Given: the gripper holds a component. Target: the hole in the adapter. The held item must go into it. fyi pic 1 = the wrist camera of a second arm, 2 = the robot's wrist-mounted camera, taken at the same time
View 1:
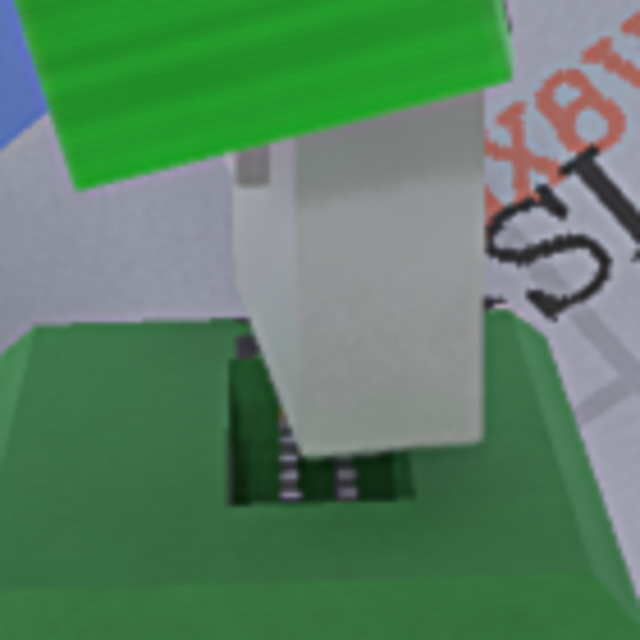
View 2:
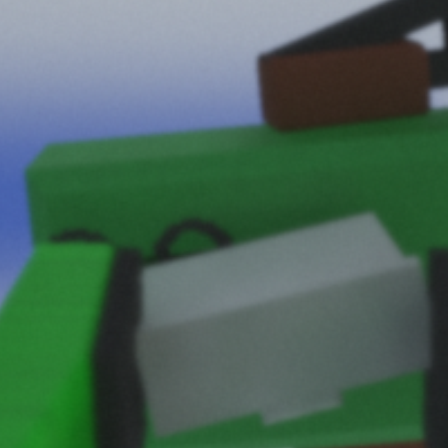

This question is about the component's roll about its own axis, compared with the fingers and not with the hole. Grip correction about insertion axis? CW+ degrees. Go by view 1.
+13°
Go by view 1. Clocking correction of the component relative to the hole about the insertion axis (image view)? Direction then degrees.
CW 8 deg
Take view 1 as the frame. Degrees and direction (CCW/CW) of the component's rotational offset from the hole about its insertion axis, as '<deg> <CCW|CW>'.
8 CCW
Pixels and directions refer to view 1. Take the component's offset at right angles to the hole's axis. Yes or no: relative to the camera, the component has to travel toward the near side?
No
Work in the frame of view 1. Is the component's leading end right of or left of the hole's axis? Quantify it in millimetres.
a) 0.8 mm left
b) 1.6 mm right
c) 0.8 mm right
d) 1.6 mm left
b
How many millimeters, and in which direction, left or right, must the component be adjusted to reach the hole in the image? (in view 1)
1.6 mm, left
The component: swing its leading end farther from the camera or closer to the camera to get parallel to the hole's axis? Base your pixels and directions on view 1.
Closer
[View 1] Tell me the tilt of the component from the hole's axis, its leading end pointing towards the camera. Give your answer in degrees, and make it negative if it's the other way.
-5
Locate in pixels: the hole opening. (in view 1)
(315, 424)
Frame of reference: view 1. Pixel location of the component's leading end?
(350, 361)
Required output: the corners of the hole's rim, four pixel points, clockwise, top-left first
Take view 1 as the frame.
(228, 360), (392, 354), (416, 500), (225, 506)
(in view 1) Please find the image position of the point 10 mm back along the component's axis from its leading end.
(346, 140)
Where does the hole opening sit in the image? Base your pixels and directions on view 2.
(255, 289)
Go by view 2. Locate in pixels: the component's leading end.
(267, 280)
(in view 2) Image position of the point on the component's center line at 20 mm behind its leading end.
(288, 348)
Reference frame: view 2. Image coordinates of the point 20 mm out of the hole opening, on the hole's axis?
(250, 360)
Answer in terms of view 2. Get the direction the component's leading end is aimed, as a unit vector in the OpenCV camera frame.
[-0.09, -0.07, 0.99]
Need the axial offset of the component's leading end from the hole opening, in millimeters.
3.3 mm
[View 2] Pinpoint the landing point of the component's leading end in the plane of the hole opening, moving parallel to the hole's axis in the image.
(267, 271)
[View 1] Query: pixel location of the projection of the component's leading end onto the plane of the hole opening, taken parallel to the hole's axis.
(351, 432)
